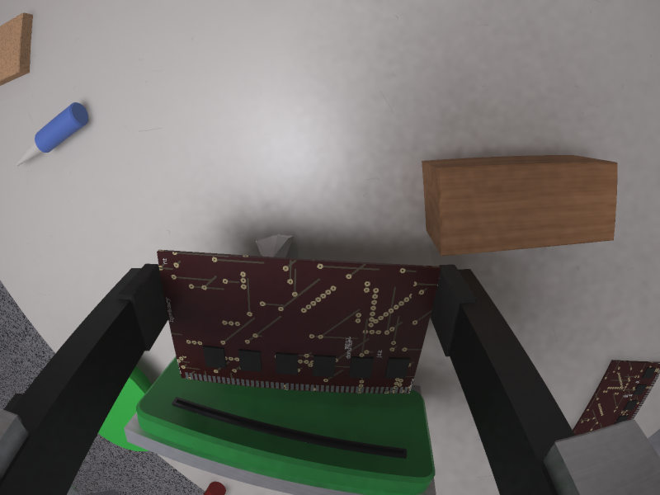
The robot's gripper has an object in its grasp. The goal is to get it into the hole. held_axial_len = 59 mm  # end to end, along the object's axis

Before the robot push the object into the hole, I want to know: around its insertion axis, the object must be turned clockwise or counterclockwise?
Clockwise

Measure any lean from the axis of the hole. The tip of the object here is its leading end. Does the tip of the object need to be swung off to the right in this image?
No.

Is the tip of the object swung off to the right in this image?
Yes.

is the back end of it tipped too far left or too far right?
left

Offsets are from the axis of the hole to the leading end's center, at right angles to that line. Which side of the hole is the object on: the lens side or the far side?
the far side

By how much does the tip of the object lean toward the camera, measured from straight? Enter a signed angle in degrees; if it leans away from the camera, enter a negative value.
-6.0°

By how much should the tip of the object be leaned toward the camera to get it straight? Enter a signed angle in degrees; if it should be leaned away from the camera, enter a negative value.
6.0°

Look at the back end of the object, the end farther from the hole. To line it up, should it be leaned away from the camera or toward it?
Away
